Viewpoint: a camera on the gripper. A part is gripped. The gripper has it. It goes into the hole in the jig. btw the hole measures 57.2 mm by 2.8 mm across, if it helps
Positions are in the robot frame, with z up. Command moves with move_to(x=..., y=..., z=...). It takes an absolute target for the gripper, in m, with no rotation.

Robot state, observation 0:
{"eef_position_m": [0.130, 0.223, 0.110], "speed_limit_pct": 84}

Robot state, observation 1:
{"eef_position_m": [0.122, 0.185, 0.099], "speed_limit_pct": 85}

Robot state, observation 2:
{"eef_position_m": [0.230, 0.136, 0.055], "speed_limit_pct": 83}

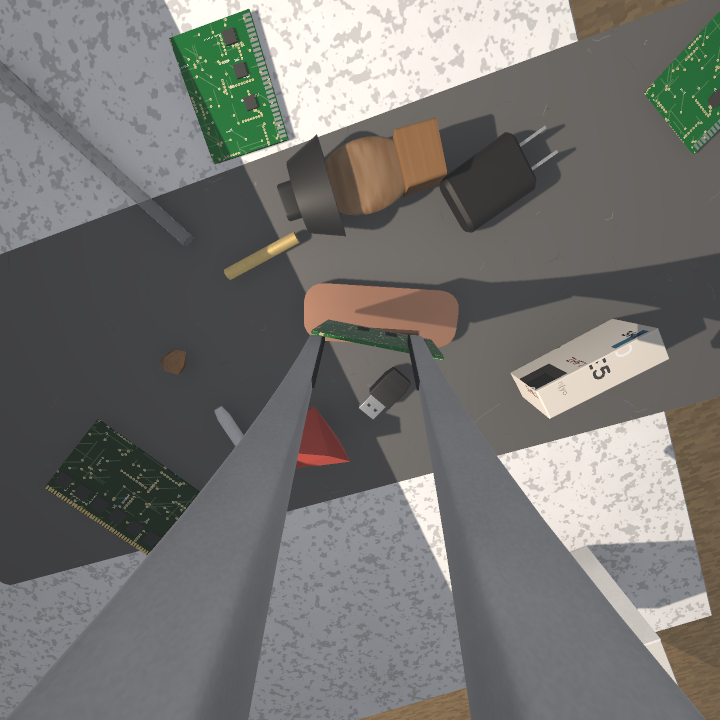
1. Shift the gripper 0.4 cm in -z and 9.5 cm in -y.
move_to(x=0.230, y=0.041, z=0.051)
